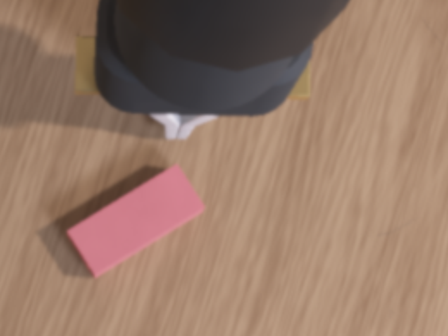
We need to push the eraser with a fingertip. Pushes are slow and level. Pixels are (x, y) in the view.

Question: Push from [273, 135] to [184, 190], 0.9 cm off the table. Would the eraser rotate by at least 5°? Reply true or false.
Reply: false

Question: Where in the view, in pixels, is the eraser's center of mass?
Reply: [135, 221]

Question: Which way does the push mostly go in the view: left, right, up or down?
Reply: left
